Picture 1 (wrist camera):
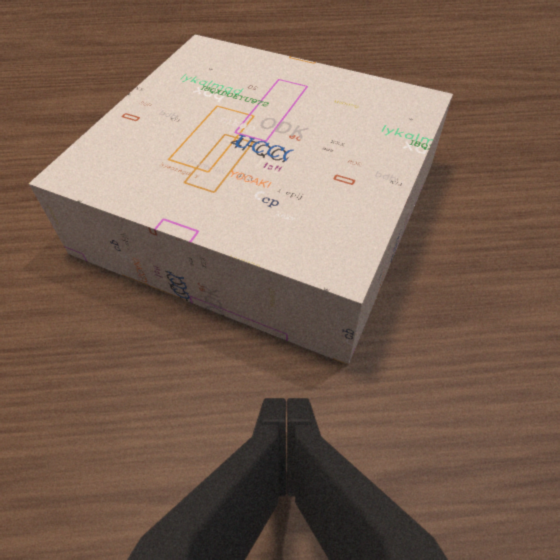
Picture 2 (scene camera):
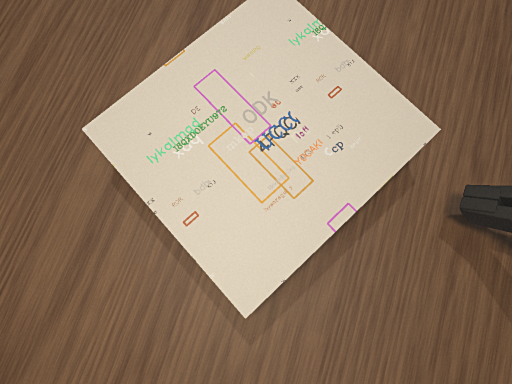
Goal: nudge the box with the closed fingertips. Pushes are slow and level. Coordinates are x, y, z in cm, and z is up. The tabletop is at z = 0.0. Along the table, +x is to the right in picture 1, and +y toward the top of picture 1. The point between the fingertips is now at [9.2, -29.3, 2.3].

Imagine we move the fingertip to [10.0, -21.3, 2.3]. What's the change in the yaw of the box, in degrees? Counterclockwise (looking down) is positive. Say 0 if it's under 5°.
13
